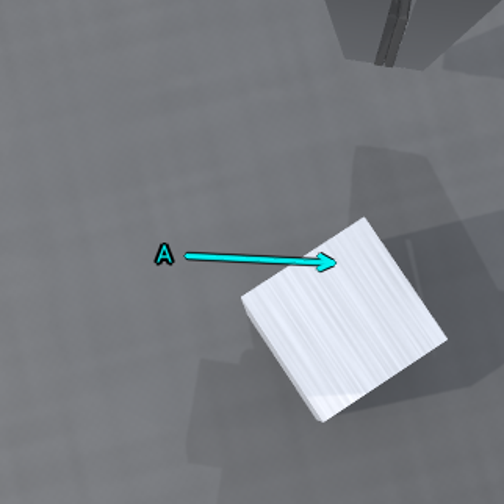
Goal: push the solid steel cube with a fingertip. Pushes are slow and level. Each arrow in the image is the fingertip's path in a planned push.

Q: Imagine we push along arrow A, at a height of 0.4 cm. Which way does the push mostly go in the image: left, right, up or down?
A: right

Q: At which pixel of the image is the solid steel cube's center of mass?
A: (338, 326)

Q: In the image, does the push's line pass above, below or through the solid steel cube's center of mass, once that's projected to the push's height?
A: Above it

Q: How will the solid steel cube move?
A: It slides, and turns clockwise by about 30° (seen from above).
